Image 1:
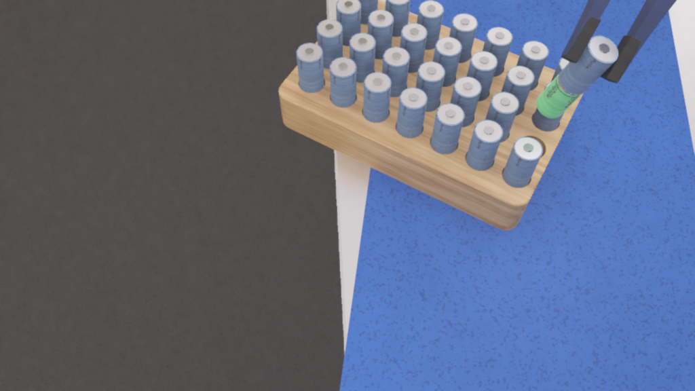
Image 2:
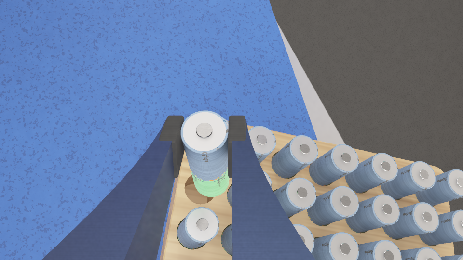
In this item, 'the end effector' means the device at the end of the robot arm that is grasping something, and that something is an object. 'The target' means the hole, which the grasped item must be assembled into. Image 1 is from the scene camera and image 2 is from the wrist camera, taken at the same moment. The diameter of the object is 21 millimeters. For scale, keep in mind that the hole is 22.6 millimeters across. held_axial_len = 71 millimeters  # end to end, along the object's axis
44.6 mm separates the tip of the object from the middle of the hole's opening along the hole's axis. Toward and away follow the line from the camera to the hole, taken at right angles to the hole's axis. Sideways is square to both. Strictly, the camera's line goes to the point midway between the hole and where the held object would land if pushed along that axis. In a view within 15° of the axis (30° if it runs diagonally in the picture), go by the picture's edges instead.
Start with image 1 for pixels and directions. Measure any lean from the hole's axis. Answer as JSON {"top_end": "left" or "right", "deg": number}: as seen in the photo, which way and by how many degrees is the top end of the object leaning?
{"top_end": "right", "deg": 14}
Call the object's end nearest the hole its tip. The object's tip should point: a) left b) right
b
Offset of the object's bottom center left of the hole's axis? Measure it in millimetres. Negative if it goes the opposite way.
0
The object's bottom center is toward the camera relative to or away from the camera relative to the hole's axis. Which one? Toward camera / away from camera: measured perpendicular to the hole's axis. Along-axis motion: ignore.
away
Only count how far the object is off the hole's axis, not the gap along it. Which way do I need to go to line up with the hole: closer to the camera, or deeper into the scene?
Closer to the camera.
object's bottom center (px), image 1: (549, 106)
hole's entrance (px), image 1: (531, 147)
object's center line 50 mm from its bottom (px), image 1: (586, 67)
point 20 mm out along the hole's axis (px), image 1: (538, 131)
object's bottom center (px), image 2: (211, 180)
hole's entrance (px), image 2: (200, 188)
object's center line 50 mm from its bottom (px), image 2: (207, 148)
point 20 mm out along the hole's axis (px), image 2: (205, 181)
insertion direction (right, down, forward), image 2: [-0.24, 0.36, 0.90]
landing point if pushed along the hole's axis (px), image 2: (199, 195)
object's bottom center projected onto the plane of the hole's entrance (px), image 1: (533, 142)
